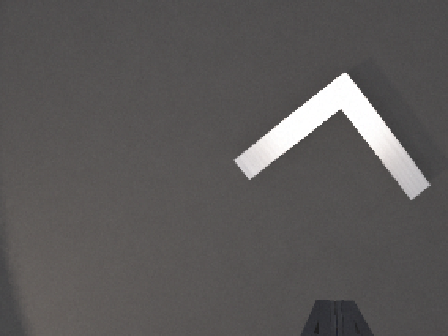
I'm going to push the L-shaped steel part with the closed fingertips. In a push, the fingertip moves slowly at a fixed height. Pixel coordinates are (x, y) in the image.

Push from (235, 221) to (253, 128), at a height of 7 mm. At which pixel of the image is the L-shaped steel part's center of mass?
(337, 135)

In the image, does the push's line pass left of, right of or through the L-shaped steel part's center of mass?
Left of it

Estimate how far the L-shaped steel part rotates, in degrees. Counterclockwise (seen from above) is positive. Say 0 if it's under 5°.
-24
